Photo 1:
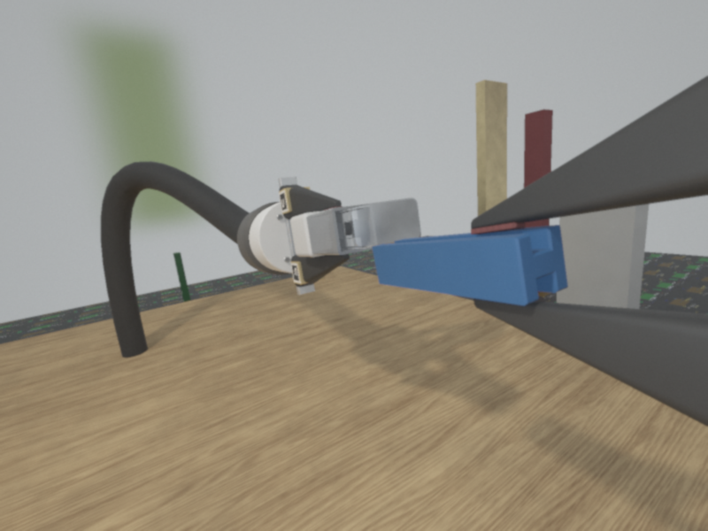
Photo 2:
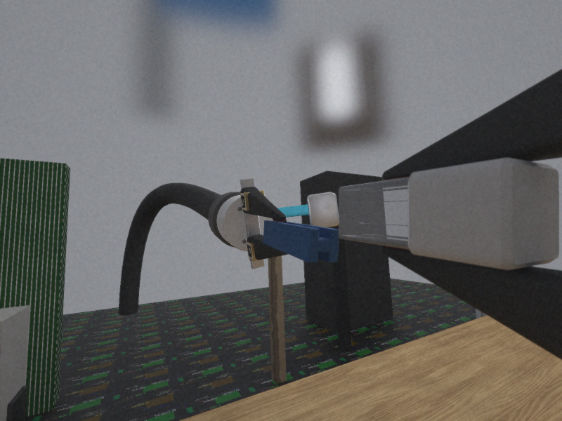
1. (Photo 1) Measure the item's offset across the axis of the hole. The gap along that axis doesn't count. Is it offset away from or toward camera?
Away
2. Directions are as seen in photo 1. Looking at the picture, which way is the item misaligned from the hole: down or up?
Down
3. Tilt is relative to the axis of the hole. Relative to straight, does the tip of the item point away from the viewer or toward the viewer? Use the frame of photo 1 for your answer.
away
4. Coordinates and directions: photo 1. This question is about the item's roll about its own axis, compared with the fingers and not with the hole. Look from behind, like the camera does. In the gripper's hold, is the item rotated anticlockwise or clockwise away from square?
It's rotated anticlockwise by 11.6 degrees.
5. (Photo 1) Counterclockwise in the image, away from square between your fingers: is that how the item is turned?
Yes
